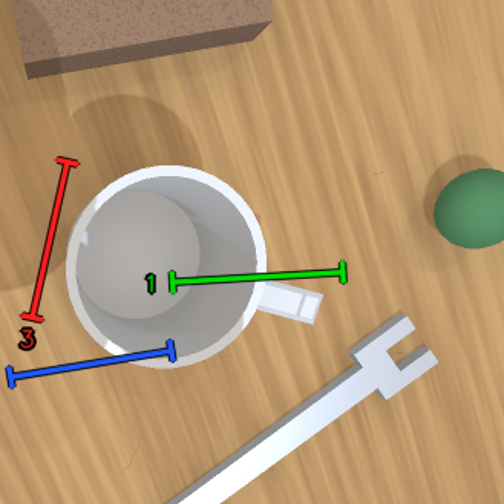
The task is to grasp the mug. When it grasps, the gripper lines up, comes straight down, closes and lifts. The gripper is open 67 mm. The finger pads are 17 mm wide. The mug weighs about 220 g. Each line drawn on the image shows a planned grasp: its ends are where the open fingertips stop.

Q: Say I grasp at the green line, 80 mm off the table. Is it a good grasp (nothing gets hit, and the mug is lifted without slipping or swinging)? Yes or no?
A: Yes
